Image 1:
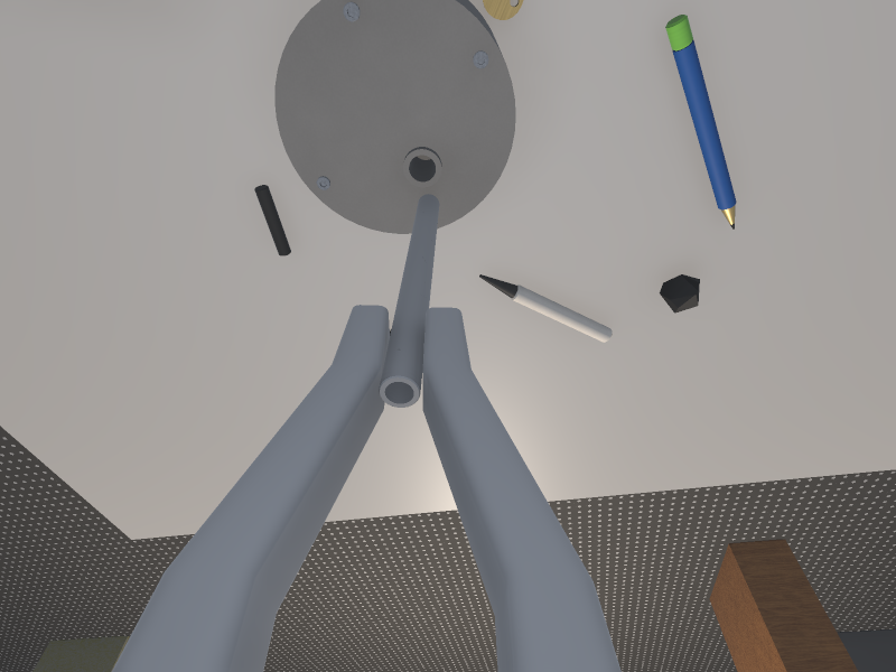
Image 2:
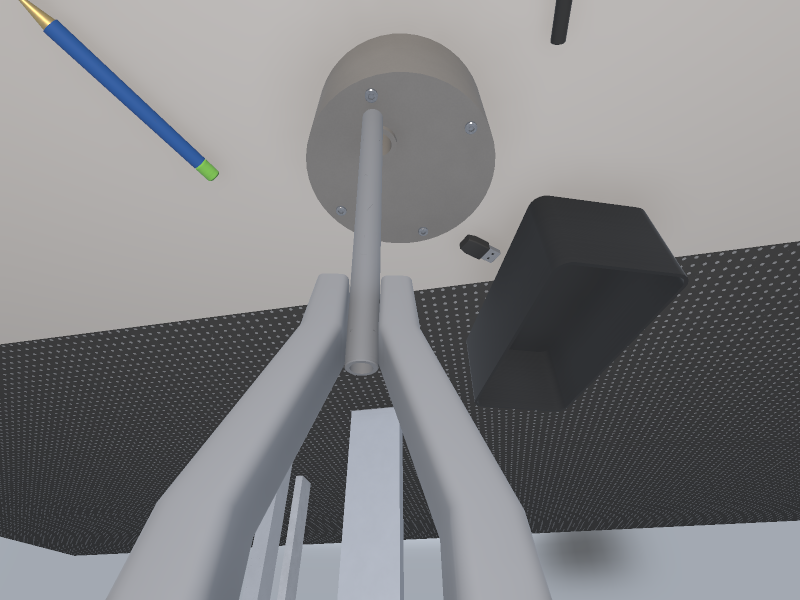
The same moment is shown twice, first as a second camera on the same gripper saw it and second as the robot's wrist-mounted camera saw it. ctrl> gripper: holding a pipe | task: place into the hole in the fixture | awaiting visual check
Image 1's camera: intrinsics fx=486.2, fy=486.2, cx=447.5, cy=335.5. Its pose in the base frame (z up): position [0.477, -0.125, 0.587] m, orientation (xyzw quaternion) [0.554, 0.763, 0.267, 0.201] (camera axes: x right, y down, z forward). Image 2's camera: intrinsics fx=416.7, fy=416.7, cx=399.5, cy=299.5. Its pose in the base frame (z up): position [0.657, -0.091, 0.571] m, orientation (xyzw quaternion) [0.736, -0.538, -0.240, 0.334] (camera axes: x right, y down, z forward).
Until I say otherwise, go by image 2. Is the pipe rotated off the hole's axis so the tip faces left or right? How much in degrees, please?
left, 1°
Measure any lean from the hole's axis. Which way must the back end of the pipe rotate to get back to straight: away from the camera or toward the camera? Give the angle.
Toward the camera, 5°
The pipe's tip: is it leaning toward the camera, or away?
toward
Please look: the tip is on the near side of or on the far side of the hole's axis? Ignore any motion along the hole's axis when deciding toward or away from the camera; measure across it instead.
near side
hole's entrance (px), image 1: [422, 168]
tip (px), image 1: [428, 204]
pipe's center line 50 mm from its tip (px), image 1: [421, 250]
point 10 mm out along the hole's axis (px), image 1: [421, 177]
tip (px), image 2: [372, 118]
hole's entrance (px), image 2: [379, 144]
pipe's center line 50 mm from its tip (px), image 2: [369, 187]
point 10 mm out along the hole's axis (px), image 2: [379, 155]
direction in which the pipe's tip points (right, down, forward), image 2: [-0.01, -0.80, 0.59]
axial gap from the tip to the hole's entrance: 3.6 mm
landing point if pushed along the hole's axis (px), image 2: [373, 115]
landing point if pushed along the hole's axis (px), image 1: [429, 201]
